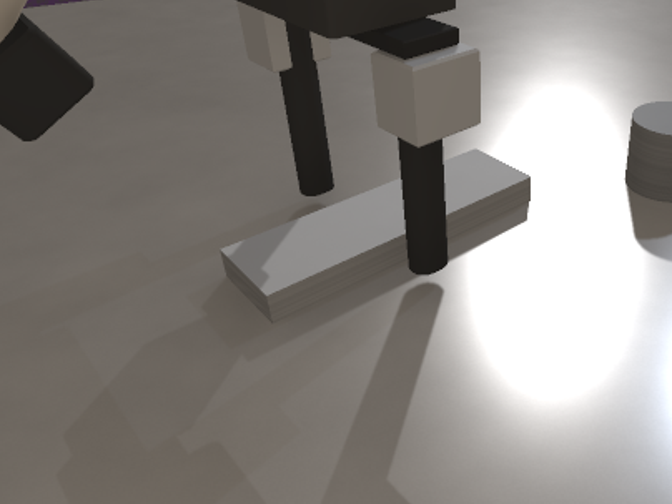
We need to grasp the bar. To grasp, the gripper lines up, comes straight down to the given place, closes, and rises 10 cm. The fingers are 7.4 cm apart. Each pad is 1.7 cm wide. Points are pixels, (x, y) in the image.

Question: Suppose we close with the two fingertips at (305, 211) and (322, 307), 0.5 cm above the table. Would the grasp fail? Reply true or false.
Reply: true
